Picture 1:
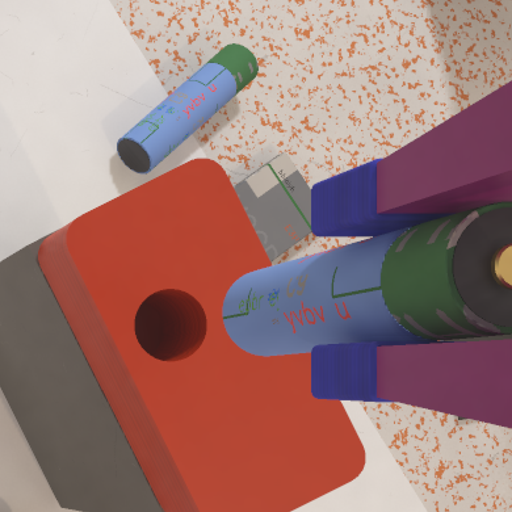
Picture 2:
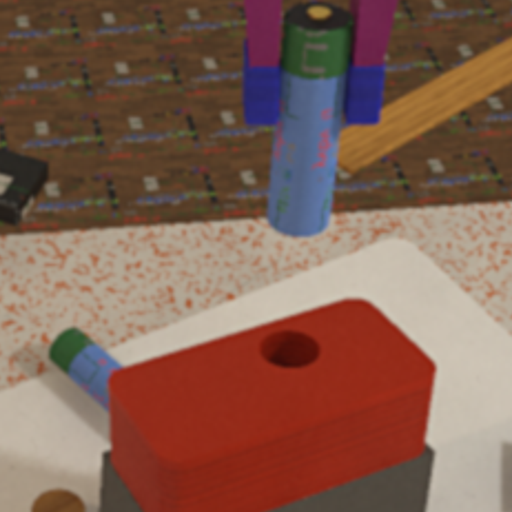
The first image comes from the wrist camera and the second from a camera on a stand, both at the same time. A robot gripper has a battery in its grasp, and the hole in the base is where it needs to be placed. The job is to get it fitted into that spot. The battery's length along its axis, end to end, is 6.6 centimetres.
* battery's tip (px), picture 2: [297, 220]
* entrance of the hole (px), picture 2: [289, 349]

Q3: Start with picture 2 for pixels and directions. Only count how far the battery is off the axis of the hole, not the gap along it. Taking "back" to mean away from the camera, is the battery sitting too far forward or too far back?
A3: too far forward

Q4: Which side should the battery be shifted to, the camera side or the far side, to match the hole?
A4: The far side, 1 mm.
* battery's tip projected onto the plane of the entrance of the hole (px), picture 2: [289, 351]

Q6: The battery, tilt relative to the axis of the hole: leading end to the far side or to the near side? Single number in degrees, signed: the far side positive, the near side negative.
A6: 2

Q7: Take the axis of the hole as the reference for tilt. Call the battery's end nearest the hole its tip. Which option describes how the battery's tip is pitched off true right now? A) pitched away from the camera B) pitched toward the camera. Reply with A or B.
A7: A
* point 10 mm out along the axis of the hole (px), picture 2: [291, 323]
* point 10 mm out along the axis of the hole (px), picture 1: [185, 323]
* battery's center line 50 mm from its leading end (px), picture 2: [313, 67]
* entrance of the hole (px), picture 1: [170, 325]
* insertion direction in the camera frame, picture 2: [0.03, 0.79, 0.61]

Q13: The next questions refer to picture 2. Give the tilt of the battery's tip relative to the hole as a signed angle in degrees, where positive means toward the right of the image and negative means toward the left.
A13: -2°

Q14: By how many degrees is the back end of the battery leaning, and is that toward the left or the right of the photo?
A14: 2°, toward the right.
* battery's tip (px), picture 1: [264, 313]
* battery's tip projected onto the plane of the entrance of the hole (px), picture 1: [174, 325]
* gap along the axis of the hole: 49 mm
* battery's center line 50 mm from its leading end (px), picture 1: [433, 281]

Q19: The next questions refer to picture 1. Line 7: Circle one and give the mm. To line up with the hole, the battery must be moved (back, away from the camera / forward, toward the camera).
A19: Forward, toward the camera, 1 mm

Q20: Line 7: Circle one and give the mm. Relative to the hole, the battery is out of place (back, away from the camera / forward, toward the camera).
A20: Back, away from the camera, 1 mm

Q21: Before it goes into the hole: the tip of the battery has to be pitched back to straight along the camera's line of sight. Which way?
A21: Away from the lens

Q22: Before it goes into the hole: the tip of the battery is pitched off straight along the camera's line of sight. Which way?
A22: Toward the lens
